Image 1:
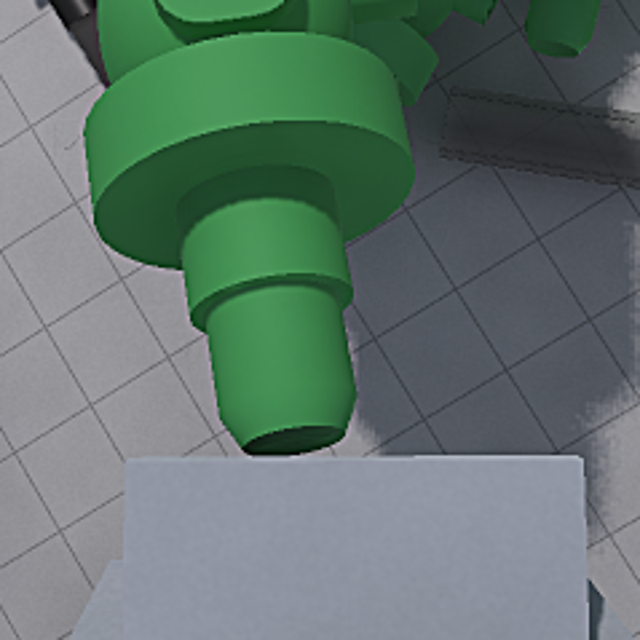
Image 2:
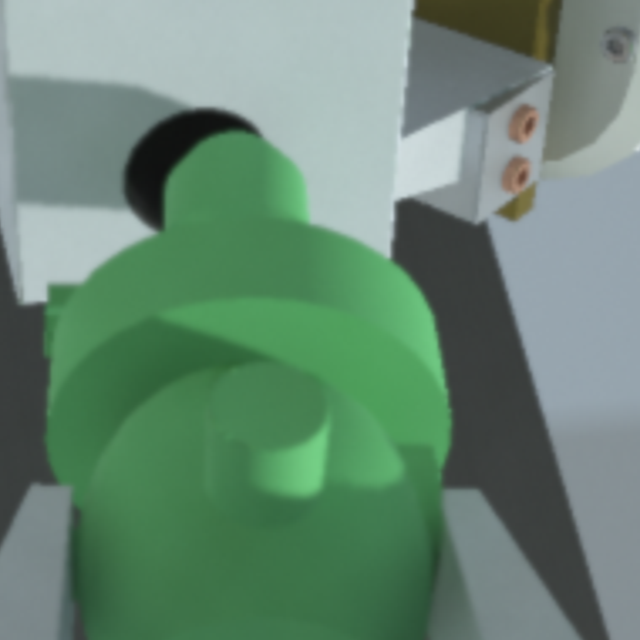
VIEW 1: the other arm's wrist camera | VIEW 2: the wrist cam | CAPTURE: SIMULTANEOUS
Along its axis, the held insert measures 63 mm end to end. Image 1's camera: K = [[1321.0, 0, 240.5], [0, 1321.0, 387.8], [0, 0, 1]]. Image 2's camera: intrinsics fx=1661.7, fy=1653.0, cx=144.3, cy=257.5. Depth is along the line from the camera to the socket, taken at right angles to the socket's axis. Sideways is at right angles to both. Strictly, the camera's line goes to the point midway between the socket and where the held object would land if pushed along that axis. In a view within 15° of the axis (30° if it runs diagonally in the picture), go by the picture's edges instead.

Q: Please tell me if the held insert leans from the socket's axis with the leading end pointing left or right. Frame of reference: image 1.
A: Right

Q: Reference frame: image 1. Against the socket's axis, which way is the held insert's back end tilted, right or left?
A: Left

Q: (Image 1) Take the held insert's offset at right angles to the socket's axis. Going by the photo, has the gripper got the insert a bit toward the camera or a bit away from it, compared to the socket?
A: A bit toward the camera, 3.4 mm.

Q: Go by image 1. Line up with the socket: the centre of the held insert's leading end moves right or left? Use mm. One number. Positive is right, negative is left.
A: -1.3

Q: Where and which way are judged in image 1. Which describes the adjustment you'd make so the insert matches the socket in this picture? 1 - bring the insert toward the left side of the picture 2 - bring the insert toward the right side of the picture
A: 1

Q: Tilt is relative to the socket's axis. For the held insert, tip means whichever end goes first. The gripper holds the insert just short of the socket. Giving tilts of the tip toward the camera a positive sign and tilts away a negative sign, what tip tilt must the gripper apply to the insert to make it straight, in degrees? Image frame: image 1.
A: -11.8°

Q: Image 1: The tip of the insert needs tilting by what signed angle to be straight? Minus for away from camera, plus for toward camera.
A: -11.8°
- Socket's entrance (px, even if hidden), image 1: (282, 468)
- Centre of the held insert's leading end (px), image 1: (294, 441)
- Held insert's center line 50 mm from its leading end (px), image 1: (225, 24)
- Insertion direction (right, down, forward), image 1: [0.00, 0.99, -0.11]
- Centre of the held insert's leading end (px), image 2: (234, 172)
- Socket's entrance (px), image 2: (197, 174)
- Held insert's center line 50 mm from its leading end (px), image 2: (253, 562)
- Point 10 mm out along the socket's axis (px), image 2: (219, 224)
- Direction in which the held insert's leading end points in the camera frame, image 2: [0.01, -0.67, 0.74]
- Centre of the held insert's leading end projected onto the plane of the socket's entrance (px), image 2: (229, 160)
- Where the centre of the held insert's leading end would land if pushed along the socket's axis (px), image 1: (294, 466)
